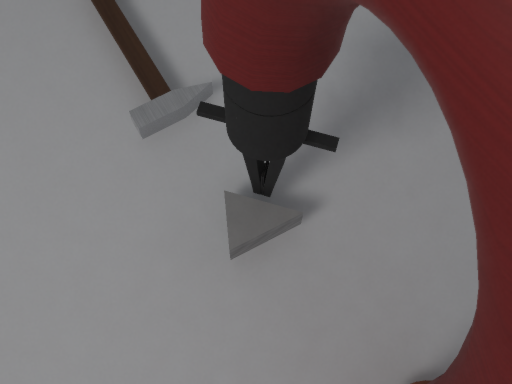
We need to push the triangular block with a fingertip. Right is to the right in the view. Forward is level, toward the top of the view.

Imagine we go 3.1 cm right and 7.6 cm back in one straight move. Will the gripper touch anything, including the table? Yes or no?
Yes
